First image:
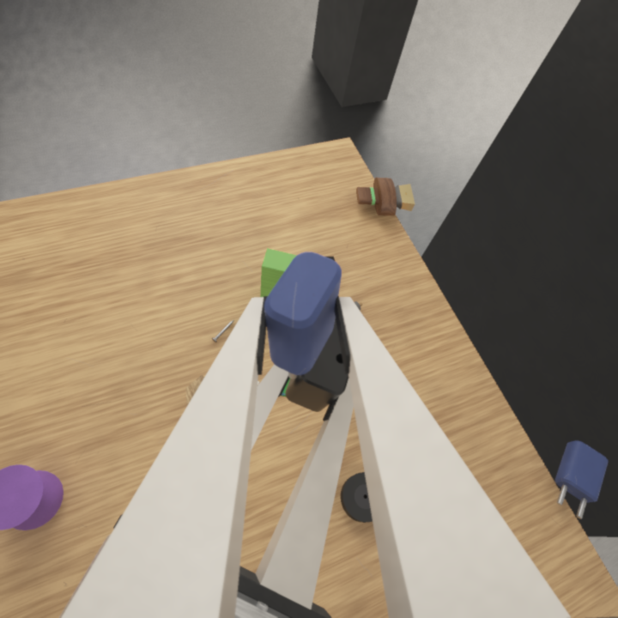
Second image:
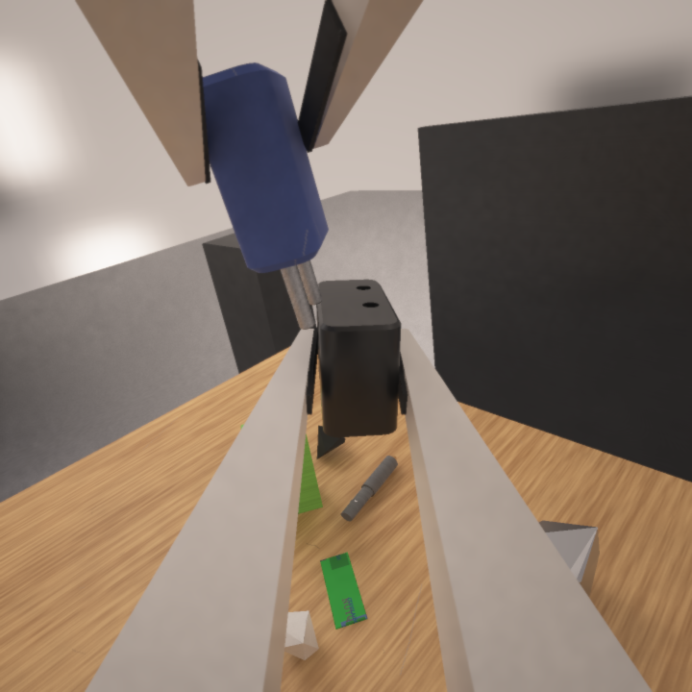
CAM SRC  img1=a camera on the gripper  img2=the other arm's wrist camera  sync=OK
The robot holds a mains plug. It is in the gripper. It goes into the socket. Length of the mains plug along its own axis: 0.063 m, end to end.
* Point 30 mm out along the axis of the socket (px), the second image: (367, 203)
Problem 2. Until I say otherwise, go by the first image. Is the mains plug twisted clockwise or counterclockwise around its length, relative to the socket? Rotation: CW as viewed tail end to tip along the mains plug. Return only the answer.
Clockwise
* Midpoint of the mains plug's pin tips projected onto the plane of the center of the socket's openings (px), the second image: (312, 317)
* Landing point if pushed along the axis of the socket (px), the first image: (301, 359)
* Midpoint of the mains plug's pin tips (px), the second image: (312, 314)
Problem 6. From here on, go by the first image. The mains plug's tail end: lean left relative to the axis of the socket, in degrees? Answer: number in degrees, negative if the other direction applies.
14
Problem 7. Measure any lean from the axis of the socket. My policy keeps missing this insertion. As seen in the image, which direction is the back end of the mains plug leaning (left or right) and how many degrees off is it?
Left, 14 degrees
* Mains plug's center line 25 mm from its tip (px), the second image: (286, 231)
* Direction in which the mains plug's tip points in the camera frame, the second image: [0.26, 0.88, 0.40]
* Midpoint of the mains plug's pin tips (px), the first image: (302, 359)
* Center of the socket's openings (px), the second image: (366, 295)
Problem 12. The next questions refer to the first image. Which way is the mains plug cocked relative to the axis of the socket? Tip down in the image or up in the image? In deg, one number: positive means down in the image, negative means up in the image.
5
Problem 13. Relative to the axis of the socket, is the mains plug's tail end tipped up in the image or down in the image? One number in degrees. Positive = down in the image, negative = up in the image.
-5
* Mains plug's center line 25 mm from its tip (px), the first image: (302, 334)
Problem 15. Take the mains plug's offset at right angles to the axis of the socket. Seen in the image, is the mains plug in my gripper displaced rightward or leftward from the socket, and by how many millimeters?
Leftward, 23.6 mm
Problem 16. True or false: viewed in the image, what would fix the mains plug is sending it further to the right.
True
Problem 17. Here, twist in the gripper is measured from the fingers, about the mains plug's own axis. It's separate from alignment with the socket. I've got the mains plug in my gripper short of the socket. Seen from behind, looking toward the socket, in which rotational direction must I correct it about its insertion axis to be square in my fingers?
Counter-clockwise
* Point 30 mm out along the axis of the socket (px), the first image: (367, 318)
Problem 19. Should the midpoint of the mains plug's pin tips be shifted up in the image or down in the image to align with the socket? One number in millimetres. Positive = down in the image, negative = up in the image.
-11.7
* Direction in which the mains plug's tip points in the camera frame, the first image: [-0.03, 0.53, 0.85]
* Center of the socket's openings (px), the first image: (345, 342)
